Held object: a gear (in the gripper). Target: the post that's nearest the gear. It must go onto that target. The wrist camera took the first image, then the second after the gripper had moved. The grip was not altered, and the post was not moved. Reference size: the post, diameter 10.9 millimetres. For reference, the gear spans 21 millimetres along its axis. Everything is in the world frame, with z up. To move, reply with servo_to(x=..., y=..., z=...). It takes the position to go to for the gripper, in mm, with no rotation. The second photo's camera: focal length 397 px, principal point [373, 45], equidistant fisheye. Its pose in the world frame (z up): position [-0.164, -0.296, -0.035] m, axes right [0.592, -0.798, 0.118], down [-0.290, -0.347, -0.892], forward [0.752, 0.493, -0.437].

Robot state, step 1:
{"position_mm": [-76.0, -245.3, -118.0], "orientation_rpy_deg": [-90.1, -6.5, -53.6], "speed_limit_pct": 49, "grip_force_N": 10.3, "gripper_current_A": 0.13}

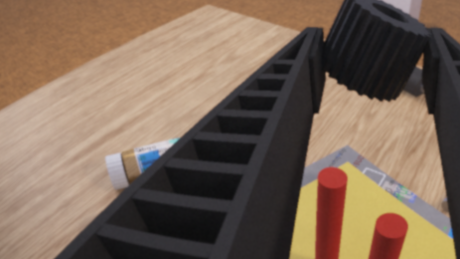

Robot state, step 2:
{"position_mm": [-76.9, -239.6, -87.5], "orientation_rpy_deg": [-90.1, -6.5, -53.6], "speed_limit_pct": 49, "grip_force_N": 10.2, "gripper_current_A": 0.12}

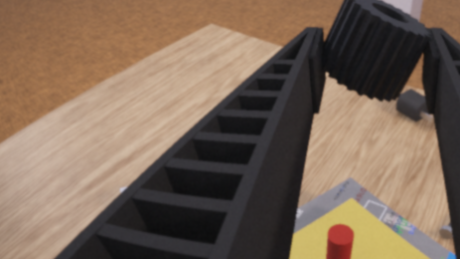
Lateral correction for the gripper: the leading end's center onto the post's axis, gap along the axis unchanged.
servo_to(x=-76.9, y=-239.6, z=-87.5)
